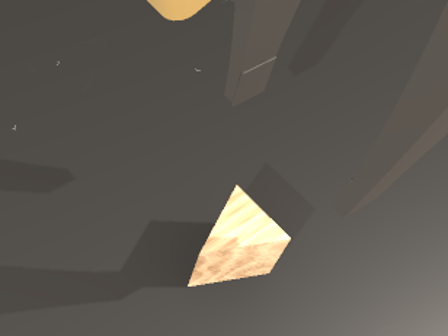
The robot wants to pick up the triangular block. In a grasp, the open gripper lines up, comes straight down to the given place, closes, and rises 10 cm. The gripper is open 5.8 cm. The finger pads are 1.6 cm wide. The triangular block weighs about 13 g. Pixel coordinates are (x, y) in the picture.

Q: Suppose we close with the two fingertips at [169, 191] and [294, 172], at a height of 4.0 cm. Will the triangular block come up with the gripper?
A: No
